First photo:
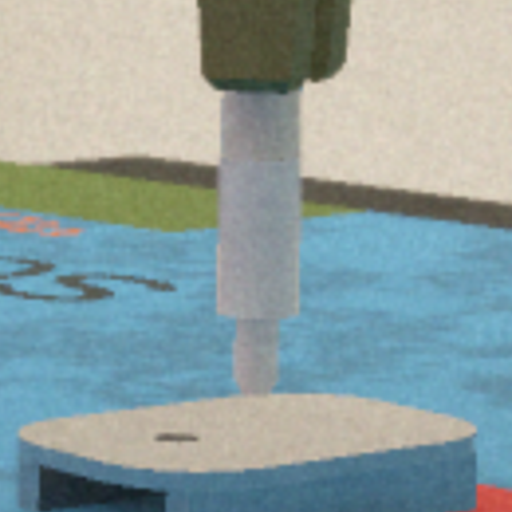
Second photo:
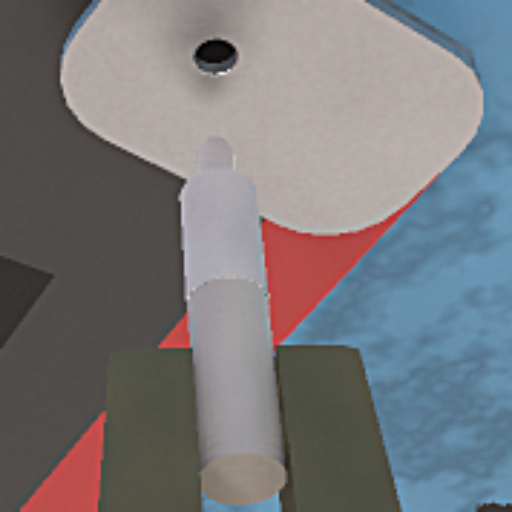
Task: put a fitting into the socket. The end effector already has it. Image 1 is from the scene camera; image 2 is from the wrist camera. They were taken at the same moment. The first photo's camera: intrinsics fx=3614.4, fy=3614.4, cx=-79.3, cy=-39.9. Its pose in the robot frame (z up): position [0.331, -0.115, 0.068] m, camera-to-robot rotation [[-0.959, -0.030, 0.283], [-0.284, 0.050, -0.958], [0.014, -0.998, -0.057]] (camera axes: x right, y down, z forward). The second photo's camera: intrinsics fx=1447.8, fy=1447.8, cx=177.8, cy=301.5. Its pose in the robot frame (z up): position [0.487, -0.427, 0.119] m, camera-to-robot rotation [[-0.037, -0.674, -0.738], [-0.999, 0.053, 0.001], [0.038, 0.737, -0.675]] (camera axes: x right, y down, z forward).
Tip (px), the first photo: (255, 393)
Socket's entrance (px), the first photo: (176, 437)
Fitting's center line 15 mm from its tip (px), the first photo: (259, 226)
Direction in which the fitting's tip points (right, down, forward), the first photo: [-0.01, 1.00, 0.06]
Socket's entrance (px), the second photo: (215, 57)
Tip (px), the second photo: (214, 145)
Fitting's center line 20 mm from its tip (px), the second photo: (226, 294)
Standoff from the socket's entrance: 4.6 mm
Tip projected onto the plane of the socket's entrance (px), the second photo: (212, 115)
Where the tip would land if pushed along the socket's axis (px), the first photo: (254, 443)

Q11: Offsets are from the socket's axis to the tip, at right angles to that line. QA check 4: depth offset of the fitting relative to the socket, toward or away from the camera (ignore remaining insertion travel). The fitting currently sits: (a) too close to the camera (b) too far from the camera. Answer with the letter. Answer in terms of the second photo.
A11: b

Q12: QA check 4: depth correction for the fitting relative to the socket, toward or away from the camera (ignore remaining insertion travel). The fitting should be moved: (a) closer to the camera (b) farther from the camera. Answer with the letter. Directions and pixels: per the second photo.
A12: a

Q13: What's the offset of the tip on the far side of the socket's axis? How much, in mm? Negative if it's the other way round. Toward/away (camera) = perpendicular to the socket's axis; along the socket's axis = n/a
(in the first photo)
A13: -2.0

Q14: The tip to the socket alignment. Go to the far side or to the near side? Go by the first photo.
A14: Far side

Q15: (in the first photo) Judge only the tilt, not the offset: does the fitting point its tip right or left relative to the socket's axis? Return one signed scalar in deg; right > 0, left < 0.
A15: 0
